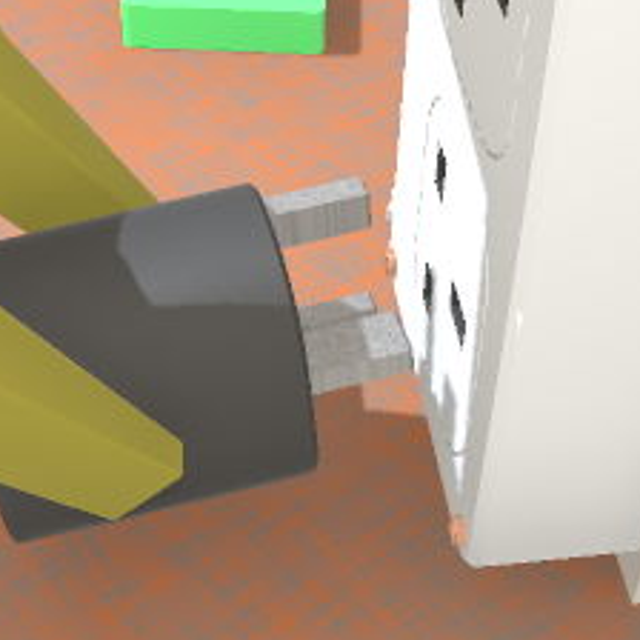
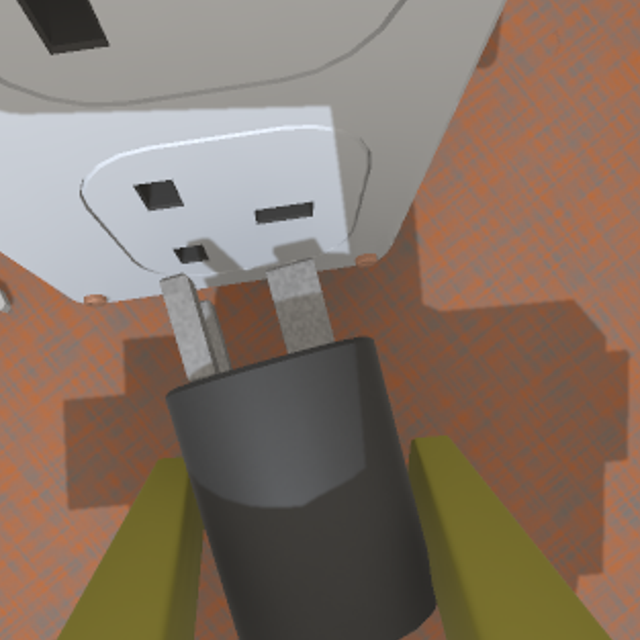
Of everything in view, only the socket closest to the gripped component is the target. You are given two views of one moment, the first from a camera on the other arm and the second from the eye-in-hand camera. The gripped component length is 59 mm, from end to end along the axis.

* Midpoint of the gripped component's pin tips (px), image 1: [390, 303]
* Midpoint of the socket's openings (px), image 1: [446, 277]
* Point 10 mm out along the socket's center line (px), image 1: [375, 282]
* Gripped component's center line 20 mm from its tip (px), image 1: [251, 336]
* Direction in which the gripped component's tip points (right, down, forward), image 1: [0.97, -0.23, 0.12]
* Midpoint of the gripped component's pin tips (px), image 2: [245, 277]
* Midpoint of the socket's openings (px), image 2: [237, 220]
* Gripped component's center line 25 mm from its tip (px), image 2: [285, 422]
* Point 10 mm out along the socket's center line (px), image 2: [246, 283]
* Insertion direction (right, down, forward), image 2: [-0.15, -0.99, 0.00]
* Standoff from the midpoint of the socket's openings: 8 mm
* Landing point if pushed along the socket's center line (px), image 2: [238, 232]
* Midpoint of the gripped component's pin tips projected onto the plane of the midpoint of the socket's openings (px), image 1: [443, 300]
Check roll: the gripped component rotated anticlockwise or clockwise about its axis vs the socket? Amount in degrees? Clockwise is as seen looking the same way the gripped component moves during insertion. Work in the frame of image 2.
Anticlockwise, 1°
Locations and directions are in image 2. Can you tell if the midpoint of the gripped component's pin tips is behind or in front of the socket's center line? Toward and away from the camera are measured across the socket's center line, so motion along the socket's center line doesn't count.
Behind
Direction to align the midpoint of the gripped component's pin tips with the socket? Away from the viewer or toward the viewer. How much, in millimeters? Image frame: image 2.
Toward, 5 mm
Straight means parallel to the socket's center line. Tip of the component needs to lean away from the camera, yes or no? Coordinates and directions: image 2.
Yes
